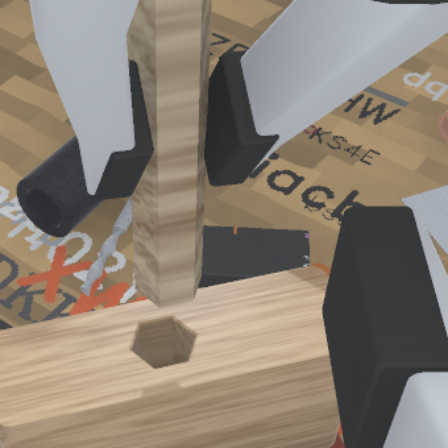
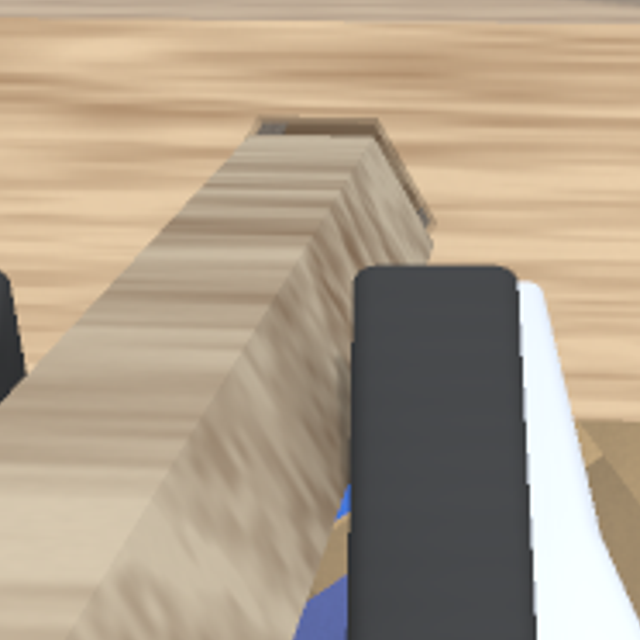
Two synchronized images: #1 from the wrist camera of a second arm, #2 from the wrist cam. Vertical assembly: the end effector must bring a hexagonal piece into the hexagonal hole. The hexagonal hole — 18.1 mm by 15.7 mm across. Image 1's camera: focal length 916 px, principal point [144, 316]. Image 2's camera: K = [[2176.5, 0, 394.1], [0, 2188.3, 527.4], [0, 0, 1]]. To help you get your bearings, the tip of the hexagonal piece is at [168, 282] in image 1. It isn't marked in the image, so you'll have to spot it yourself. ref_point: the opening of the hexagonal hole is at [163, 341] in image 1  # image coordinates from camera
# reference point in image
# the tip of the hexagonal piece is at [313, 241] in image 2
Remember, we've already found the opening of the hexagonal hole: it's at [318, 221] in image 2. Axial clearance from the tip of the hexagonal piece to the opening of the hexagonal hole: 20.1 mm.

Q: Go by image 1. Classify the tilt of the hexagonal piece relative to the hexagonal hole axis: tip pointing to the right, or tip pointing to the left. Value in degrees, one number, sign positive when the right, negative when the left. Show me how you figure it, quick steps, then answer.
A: Tip at [168, 282]
50 mm back along its center line: [168, 124]
If it were straight, that would be at [168, 124]
The difference has a component of 0.0 px to the left
At about 4.66 px/mm, that's 0.0 / 4.66 = 0.0 mm
Its rear end leans asin(0.0 / 50) = 0° that way
Final answer: 0

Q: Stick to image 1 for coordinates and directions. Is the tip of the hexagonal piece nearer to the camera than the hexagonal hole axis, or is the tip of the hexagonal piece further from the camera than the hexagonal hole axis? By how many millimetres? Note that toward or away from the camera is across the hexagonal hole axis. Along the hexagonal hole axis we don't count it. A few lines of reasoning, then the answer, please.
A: Image 1: tip at [168, 282], hexagonal hole at [163, 341]
Image 2: tip at [313, 241], hexagonal hole at [318, 221]
Let g be the gap along the axis, d the offset away from image 1's camera, and s the offset to the right in image 1
s ≈ 1.4 mm
In image 1 it looks 15.1 mm out along the axis: 0.63 g + 0.78 d = 15.1
In image 2 it looks 1.4 mm out along the axis: 0.24 g - 0.93 d - 0.28 s = 1.4
Solving: g = 20.0 mm, d = 3.2 mm
Final answer: 3.2 mm further

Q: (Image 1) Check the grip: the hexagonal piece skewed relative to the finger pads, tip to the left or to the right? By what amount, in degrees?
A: 5° right

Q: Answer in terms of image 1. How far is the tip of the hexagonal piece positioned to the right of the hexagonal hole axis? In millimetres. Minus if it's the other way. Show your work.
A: Tip at [168, 282], hexagonal hole at [163, 341]
Gap along the axis ≈ 20.1 mm
Pushed straight in, it lands at [168, 332]
Its miss has a component of 5.2 px to the right
Scale that way ≈ 3.69 px/mm
Offset = 5.2 / 3.69 = 1.4 mm
Final answer: 1.4
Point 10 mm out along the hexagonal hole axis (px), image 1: [163, 317]
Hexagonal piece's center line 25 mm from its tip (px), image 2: [260, 328]
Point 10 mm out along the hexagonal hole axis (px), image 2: [302, 248]
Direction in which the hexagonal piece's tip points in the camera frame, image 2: [0.09, -0.34, 0.94]
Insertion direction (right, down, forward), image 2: [0.09, -0.34, 0.94]
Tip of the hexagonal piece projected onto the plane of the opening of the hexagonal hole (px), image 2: [345, 188]

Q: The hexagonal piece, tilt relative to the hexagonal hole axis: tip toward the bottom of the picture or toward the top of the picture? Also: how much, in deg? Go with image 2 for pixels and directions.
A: 0°
